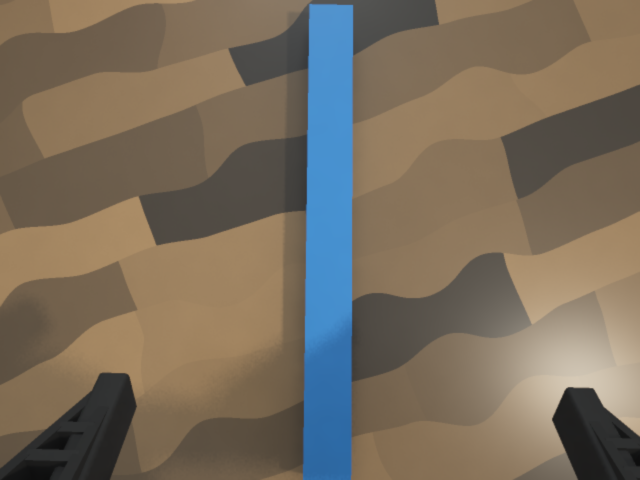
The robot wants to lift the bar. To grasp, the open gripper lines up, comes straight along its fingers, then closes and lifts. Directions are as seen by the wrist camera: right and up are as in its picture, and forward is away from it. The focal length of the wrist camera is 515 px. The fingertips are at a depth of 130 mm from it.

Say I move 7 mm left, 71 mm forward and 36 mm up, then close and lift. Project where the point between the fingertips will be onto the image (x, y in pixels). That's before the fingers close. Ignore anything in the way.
(318, 248)

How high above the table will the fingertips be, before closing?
17 mm

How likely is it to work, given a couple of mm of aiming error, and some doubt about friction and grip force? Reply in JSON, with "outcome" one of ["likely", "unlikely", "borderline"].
{"outcome": "borderline"}

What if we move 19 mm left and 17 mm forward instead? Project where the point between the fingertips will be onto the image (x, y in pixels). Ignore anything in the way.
(276, 378)

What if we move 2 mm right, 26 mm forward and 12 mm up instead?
(350, 330)
